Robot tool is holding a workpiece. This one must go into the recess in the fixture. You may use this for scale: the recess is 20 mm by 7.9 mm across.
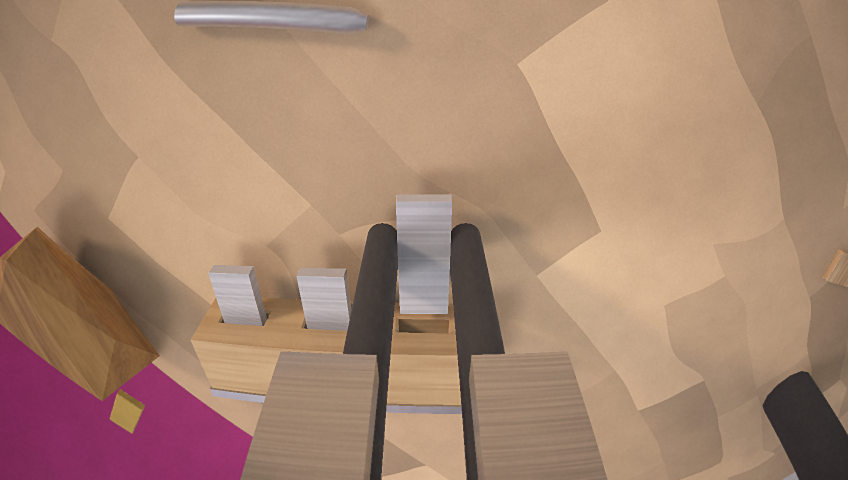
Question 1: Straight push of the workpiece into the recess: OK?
Yes. It's lined up and straight, so guide it straight in.

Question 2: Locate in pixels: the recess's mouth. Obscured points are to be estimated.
(423, 324)

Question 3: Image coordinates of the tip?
(423, 309)

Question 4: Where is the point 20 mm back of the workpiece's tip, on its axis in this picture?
(423, 265)

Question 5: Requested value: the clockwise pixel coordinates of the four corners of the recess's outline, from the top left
(398, 317), (449, 318), (449, 331), (396, 331)

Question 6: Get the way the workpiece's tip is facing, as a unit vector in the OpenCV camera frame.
[0.00, 0.86, 0.51]

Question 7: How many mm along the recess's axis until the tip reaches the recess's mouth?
8 mm

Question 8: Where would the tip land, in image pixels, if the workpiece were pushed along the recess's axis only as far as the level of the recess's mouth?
(423, 325)
